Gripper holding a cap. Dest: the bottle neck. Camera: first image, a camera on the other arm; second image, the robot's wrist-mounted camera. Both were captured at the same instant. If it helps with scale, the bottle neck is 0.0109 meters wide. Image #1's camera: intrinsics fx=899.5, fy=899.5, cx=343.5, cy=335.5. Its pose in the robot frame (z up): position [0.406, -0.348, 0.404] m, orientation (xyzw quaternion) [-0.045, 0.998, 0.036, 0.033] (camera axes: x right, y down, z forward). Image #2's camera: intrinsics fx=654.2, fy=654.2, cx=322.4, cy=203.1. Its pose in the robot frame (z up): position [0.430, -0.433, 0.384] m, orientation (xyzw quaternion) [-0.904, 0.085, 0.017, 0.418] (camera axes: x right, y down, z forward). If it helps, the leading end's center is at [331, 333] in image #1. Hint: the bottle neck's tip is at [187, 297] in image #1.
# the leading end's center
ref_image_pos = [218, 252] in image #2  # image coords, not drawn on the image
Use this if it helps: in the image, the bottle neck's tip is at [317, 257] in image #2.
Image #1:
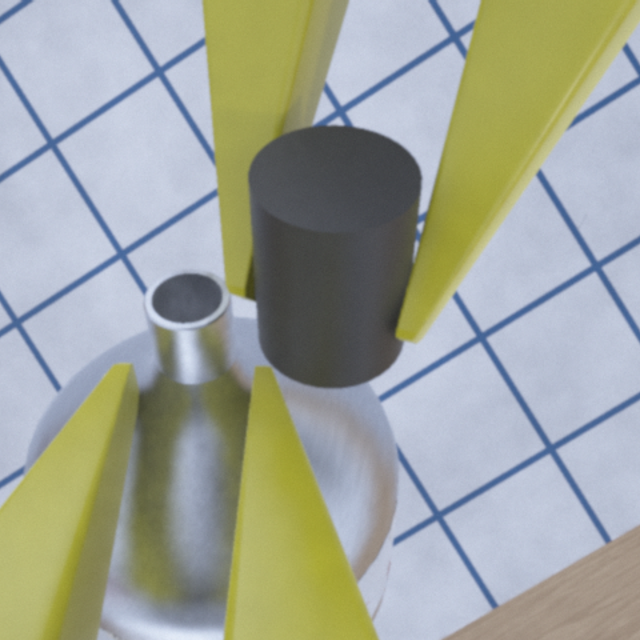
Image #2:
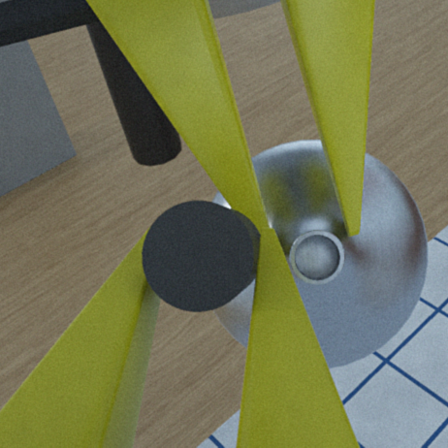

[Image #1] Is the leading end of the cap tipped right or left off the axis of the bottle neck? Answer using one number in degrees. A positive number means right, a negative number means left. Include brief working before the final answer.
Leading end at [331, 333]
20 mm back along its center line: [334, 202]
If it were straight, that would be at [332, 202]
The difference has a component of 2.0 px right
At about 9.64 px/mm, that's 2.0 / 9.64 = 0.2 mm
Its rear end leans asin(0.2 / 20) = 1° that way, so its leading end points left
=> -1
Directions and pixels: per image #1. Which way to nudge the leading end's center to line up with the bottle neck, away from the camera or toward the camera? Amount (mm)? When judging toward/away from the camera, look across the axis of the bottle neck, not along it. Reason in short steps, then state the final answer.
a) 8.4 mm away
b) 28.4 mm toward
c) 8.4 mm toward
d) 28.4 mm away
Leading end at [331, 333], bottle neck at [187, 297]
Gap along the axis ≈ 0.6 mm
Pushed straight on, it lands at [331, 336]
Its miss has a component of 49.9 px toward the camera
Scale that way ≈ 5.91 px/mm
Offset = 49.9 / 5.91 = 8.4 mm
=> a
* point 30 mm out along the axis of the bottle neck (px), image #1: [153, 86]
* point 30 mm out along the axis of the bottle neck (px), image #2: [322, 263]
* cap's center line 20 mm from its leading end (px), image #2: [201, 255]
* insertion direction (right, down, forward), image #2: [-0.03, 0.06, 1.00]
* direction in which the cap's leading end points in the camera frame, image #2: [-0.02, 0.05, 1.00]
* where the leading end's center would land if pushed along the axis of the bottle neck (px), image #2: [218, 252]
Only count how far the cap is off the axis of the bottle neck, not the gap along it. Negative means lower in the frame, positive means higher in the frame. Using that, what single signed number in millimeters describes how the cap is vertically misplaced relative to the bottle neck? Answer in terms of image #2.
+1.1 mm
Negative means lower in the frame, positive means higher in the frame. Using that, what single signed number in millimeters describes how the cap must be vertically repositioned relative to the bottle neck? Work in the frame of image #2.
-1.1 mm
